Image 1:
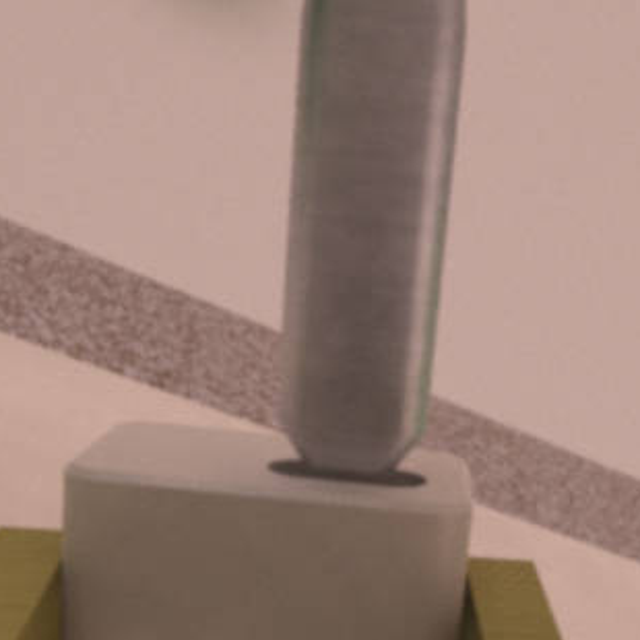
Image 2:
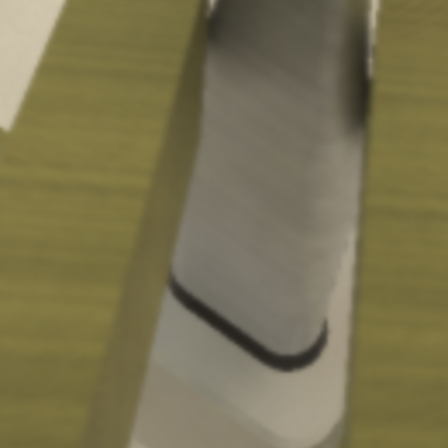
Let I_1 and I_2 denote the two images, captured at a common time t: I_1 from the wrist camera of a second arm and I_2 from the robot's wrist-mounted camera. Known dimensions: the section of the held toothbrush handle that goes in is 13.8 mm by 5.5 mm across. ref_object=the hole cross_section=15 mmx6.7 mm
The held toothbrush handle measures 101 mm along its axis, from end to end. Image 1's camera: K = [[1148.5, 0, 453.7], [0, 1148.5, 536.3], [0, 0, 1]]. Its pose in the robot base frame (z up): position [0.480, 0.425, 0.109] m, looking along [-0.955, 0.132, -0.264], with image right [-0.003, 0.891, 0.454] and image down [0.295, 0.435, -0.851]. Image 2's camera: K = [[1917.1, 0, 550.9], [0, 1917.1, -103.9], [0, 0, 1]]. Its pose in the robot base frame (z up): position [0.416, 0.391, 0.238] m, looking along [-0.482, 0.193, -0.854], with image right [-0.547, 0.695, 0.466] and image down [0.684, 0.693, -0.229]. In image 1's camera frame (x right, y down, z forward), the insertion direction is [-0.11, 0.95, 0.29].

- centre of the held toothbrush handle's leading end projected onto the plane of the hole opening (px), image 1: (347, 474)
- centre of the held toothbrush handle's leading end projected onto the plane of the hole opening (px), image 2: (244, 308)
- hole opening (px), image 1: (347, 473)
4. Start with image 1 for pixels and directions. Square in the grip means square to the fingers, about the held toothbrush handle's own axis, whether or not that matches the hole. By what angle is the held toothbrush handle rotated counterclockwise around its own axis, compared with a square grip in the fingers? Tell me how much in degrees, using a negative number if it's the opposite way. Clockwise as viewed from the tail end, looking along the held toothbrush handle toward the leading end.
-31
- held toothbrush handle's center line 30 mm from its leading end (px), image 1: (375, 125)
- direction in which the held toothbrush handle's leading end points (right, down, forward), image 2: [-0.19, 0.46, 0.87]
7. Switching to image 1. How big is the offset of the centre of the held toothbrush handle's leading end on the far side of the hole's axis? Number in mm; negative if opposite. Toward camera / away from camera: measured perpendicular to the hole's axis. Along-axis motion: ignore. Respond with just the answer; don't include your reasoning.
-1
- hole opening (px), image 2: (247, 302)
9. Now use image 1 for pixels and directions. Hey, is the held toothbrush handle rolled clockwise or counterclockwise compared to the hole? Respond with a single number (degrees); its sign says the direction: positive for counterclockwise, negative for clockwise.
0
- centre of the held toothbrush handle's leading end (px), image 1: (348, 466)
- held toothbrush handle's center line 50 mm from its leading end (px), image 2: (284, 76)
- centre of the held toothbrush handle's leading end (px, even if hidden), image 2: (244, 305)
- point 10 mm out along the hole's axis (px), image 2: (254, 268)
